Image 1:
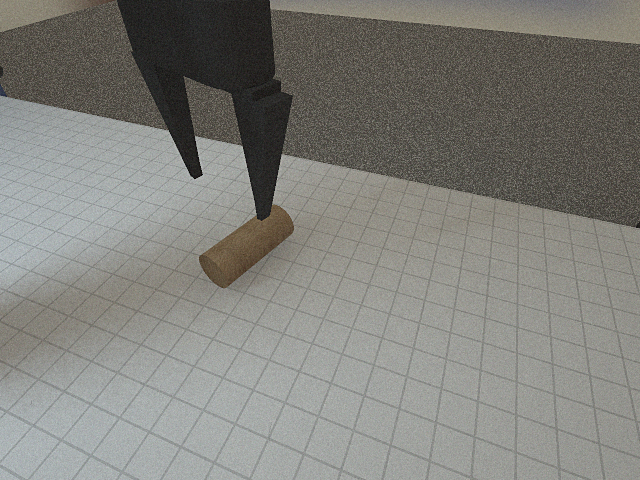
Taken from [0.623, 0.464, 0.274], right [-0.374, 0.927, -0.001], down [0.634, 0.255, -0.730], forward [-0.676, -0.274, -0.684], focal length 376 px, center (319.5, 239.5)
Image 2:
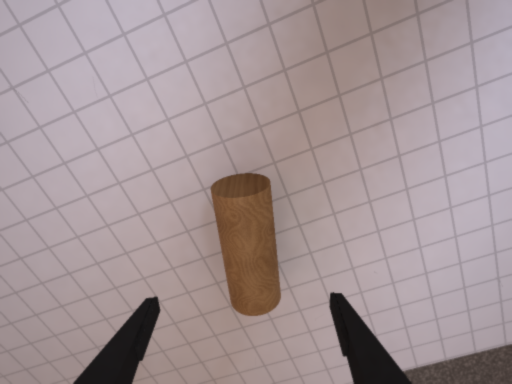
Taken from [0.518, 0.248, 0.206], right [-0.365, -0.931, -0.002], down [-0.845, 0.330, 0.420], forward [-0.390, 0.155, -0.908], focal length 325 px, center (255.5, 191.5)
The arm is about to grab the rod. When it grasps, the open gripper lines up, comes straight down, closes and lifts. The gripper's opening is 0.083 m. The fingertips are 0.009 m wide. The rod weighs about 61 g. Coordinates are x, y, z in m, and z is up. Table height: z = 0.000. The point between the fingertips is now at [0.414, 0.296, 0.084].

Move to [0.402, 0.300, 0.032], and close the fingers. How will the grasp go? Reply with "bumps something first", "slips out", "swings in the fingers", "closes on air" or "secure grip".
slips out

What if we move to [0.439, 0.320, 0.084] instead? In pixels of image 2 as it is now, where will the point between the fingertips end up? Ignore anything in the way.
[174, 277]

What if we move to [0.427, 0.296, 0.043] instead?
[238, 233]

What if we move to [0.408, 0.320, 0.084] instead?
[203, 322]
